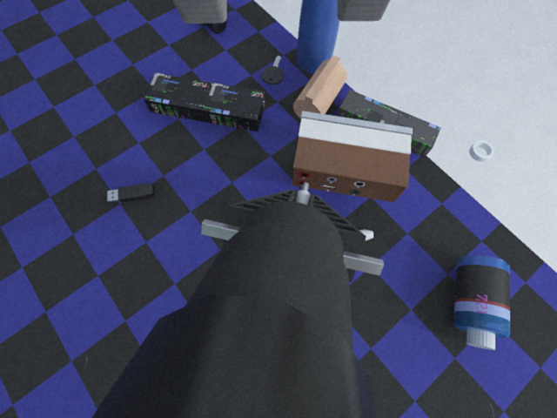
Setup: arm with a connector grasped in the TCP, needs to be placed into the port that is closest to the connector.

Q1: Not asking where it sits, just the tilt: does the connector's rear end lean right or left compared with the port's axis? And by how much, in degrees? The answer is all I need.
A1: Left, 3 degrees
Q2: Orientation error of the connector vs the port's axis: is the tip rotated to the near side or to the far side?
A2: Far side
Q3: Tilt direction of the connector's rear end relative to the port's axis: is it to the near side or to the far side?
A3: Near side
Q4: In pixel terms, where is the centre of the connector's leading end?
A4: (306, 183)
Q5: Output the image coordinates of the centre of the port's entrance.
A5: (304, 174)
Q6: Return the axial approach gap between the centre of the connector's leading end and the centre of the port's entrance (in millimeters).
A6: 7.4 mm
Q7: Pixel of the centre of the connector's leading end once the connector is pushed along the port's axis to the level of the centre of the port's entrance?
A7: (307, 176)
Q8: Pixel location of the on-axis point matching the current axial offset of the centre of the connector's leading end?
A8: (302, 182)
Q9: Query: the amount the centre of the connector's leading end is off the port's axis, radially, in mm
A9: 3.3 mm
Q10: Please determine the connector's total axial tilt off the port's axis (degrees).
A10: 9 degrees
